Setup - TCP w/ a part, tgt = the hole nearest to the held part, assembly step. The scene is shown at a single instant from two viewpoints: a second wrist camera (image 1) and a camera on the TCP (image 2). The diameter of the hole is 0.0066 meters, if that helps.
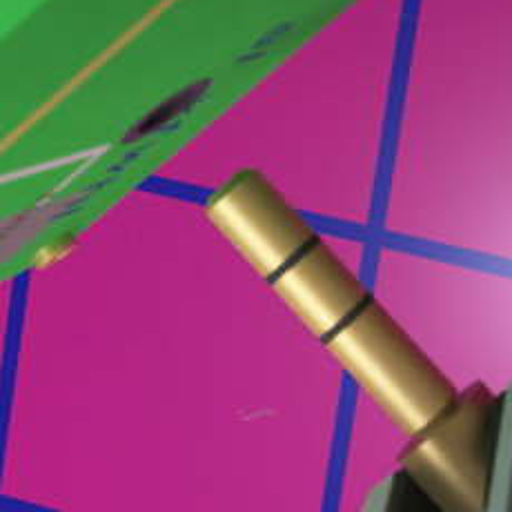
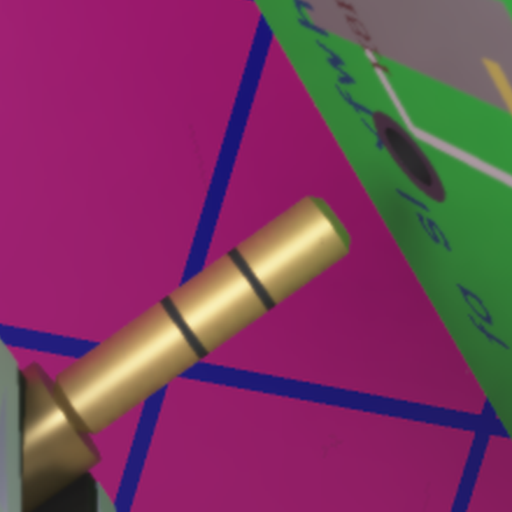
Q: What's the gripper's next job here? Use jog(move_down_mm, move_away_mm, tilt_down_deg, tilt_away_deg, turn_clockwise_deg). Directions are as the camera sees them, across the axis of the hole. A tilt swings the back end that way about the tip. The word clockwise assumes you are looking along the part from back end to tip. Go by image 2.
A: jog(-0.5, 0.0, 1, -8, 0)
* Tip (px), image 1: (225, 184)
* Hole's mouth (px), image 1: (166, 111)
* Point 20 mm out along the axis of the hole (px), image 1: (291, 280)
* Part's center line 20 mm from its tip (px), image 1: (368, 341)
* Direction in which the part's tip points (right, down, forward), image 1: [-0.67, -0.74, -0.02]
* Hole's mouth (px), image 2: (408, 156)
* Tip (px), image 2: (335, 218)
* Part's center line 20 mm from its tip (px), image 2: (157, 346)
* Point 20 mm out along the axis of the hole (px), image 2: (236, 285)
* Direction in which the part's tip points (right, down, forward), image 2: [0.82, -0.58, 0.04]
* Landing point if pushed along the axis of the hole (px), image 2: (412, 161)
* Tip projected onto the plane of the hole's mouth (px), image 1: (169, 108)
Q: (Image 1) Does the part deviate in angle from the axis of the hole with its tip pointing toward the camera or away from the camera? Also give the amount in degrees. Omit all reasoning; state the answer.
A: Toward, 5°
